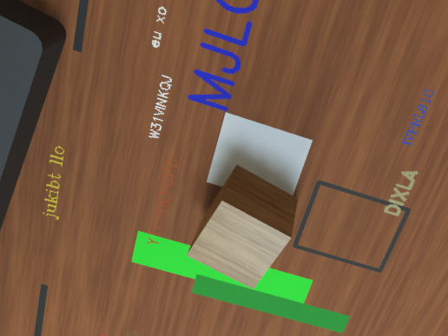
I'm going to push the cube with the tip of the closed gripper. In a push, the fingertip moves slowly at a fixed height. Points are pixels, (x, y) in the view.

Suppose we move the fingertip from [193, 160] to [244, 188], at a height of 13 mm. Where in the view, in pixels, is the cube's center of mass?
[244, 225]

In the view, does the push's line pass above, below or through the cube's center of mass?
Above it

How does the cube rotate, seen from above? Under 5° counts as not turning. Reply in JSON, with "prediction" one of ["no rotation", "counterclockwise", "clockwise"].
{"prediction": "clockwise"}
